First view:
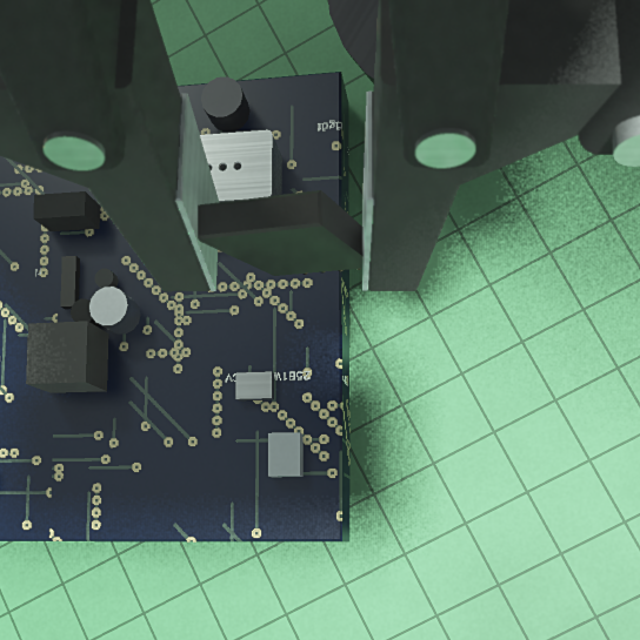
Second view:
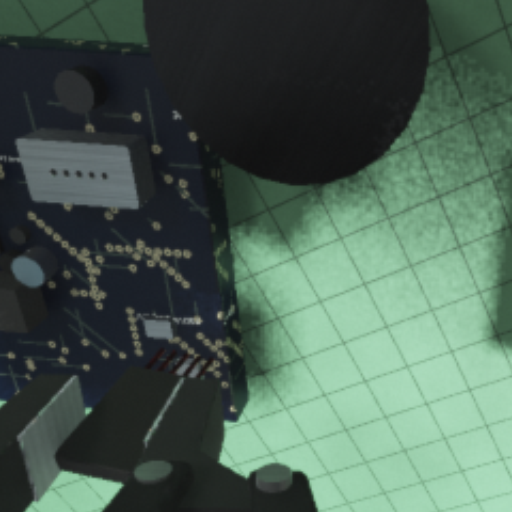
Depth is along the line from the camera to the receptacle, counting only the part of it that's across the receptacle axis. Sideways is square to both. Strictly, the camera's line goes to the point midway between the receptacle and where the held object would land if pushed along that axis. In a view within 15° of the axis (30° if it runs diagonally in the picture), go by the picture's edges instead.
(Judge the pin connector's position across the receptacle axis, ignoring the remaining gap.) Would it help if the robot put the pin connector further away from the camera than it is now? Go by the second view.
Yes

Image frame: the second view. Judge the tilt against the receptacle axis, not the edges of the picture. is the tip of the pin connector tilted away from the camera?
no

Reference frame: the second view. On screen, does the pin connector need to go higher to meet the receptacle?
Yes
